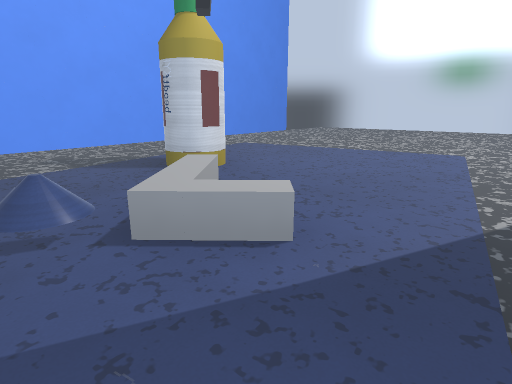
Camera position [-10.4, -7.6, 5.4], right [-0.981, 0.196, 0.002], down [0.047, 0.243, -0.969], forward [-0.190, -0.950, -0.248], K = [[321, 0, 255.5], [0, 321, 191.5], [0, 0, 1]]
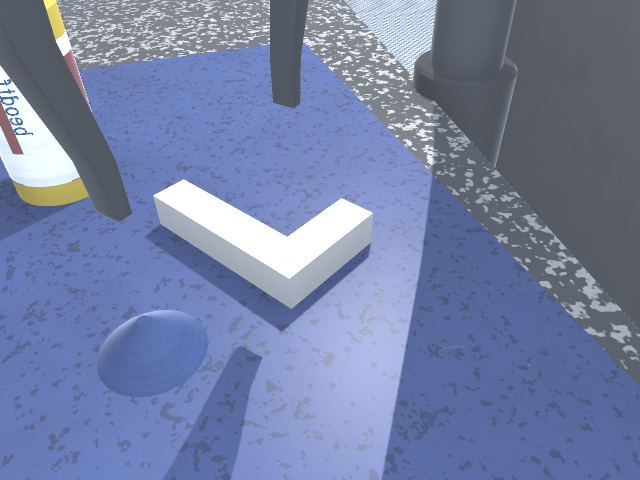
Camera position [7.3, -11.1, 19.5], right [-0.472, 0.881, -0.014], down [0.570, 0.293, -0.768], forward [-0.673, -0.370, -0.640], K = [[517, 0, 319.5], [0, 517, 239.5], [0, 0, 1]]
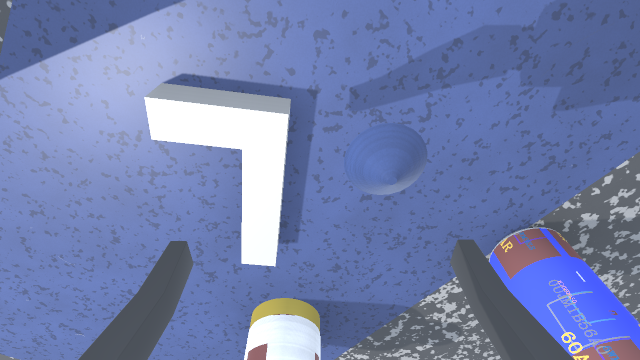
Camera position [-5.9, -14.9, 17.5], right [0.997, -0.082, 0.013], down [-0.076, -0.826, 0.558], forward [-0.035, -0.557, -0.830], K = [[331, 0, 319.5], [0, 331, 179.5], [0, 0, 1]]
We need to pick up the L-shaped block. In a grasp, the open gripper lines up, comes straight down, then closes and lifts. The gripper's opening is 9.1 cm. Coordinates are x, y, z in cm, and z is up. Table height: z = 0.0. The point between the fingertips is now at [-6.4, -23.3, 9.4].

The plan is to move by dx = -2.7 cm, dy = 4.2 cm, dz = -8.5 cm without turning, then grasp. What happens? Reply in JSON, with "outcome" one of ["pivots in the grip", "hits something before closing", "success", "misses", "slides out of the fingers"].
{"outcome": "misses"}

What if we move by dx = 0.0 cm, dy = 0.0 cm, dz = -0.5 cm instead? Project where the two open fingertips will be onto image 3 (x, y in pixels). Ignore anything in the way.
[194, 242] and [448, 241]

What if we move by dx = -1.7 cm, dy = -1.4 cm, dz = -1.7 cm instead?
[174, 248] and [393, 247]
